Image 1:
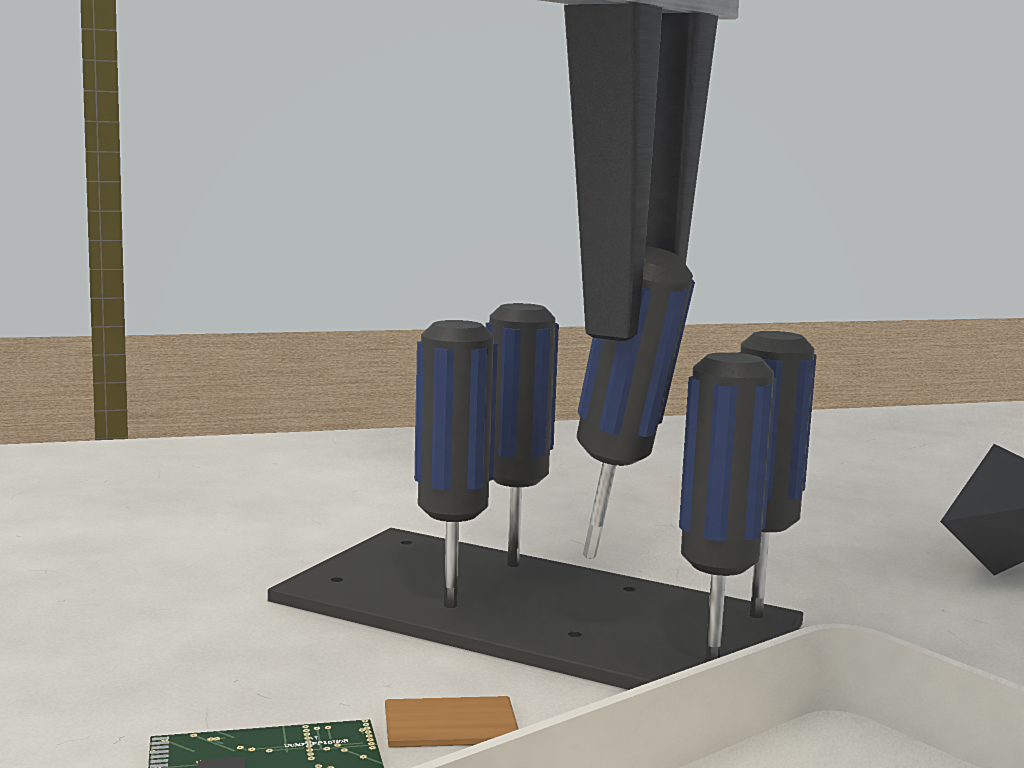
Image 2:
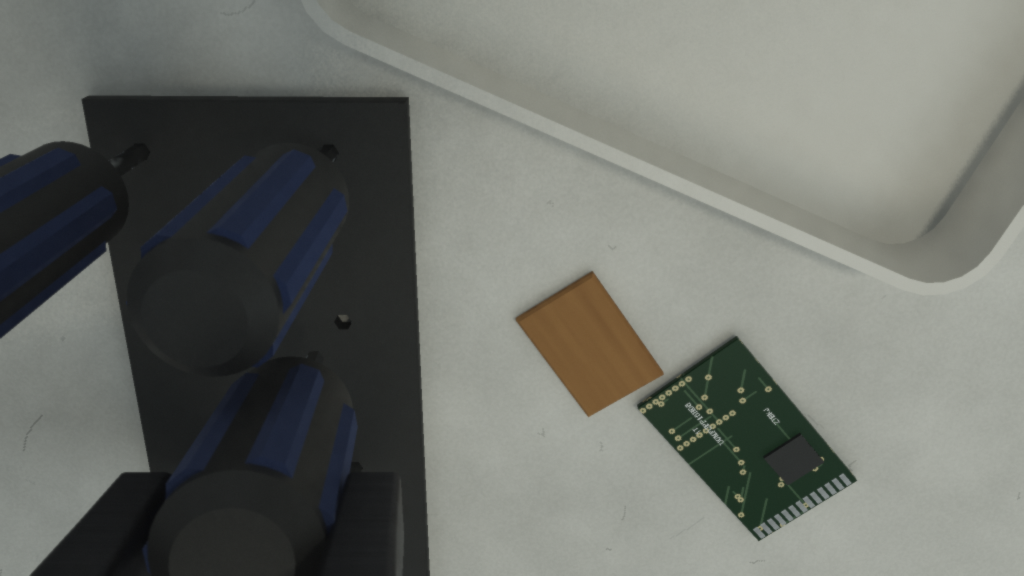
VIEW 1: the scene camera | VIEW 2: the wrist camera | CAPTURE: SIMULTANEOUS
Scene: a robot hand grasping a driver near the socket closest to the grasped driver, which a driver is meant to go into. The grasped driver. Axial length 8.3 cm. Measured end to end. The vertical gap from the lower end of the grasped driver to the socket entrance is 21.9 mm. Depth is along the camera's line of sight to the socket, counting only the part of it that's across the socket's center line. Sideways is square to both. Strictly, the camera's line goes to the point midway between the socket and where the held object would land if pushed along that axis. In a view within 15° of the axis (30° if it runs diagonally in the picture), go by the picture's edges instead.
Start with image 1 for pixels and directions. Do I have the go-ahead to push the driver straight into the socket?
No. Swing the driver's tail end 8° left and 12° to the far side, pivoting on its tip. Move the driver 2.7 mm left. Then push it straight in.
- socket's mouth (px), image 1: [574, 634]
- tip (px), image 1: [589, 556]
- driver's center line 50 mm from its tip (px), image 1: [627, 382]
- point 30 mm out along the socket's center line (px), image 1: [580, 525]
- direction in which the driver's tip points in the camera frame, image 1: [-0.16, 0.90, 0.41]
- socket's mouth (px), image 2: [342, 322]
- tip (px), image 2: [314, 358]
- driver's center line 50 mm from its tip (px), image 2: [277, 452]
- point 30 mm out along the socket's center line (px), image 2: [311, 390]
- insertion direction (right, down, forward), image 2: [0.03, -0.39, 0.92]
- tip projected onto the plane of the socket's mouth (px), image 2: [337, 311]
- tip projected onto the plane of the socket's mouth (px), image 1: [585, 635]
